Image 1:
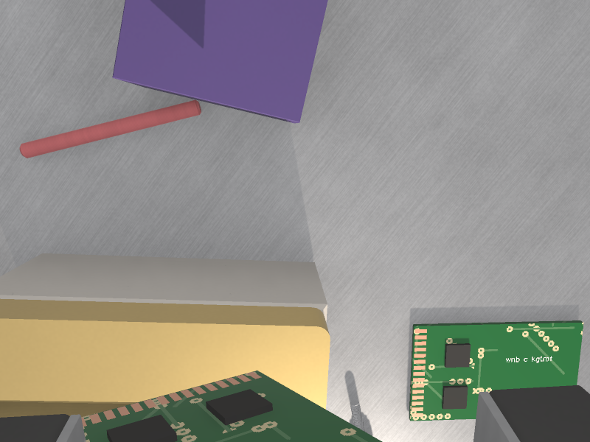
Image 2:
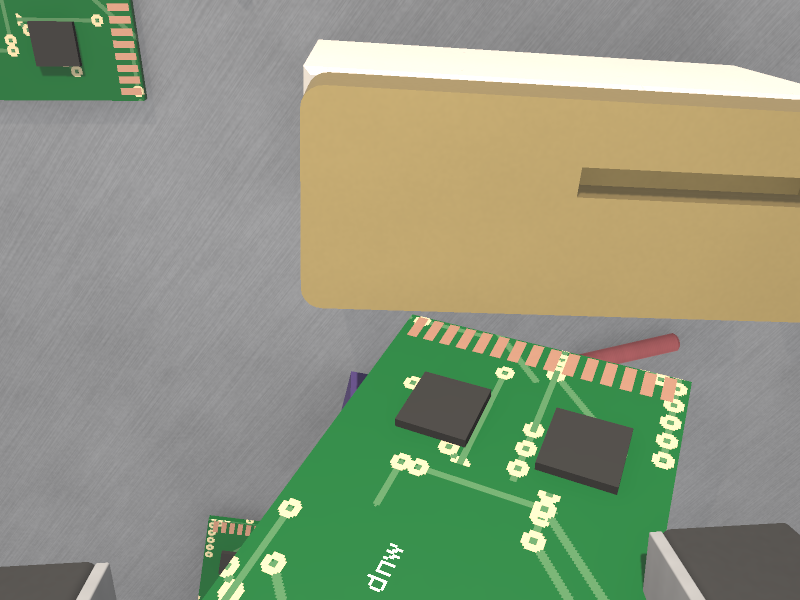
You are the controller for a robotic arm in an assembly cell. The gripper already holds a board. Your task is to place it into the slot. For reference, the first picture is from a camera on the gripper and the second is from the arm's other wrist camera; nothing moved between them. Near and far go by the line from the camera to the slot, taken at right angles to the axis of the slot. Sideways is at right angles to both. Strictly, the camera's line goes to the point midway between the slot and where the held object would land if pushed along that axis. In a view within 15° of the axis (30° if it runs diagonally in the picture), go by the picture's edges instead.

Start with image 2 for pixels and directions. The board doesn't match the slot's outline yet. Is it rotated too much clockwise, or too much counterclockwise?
It's rotated too much counterclockwise.

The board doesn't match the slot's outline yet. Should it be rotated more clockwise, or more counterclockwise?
It should be rotated more clockwise.

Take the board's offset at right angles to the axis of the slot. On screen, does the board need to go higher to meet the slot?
Yes

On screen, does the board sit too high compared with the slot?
No

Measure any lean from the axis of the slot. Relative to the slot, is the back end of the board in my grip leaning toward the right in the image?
No

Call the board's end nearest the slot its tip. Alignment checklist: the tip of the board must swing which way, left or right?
left

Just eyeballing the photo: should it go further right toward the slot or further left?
It should go further right.

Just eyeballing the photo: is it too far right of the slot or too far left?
It's too far left.

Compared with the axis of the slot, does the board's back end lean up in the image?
No

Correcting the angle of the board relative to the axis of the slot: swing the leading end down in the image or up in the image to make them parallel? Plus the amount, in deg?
Down, 9.3 degrees

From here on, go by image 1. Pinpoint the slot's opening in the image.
(67, 410)

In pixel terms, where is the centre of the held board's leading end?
(170, 398)

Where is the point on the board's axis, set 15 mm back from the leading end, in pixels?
(202, 430)

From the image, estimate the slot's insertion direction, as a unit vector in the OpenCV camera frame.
[-0.05, -0.18, 0.98]

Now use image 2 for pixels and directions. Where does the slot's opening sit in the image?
(705, 188)

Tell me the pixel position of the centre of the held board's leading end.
(541, 349)

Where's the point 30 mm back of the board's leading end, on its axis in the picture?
(438, 575)

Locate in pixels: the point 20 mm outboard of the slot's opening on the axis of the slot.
(793, 245)

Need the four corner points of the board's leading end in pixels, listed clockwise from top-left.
(413, 313), (692, 380), (689, 392), (413, 323)

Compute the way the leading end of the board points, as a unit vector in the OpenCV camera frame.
[0.42, -0.54, 0.73]

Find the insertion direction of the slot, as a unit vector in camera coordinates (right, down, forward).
[-0.06, -0.44, 0.90]

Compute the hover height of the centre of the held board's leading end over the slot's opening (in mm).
18.7 mm

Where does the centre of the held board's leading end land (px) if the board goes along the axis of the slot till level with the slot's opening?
(508, 280)

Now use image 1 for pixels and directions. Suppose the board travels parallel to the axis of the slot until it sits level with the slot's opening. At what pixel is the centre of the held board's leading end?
(189, 347)

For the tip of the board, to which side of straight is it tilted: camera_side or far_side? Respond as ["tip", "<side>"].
["tip", "far_side"]

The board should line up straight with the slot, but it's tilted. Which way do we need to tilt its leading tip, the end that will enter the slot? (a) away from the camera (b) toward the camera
b

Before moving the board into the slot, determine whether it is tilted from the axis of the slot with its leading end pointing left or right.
Left

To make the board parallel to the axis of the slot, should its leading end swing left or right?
Right
